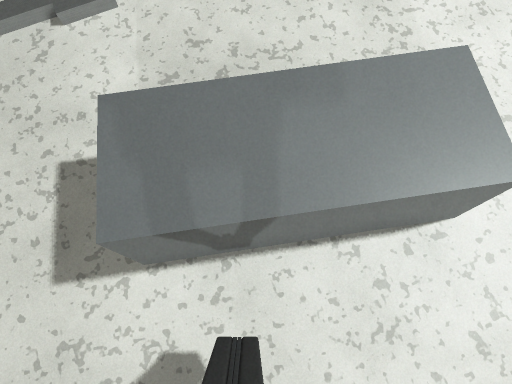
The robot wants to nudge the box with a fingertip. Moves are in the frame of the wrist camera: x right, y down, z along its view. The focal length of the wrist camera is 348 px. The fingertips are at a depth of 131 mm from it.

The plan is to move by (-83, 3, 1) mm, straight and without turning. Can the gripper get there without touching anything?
Yes

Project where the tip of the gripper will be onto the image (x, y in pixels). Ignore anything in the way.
(18, 357)

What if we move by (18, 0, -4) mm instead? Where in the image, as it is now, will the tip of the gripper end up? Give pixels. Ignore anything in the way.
(286, 356)

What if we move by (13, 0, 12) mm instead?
(271, 338)

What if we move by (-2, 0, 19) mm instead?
(235, 330)
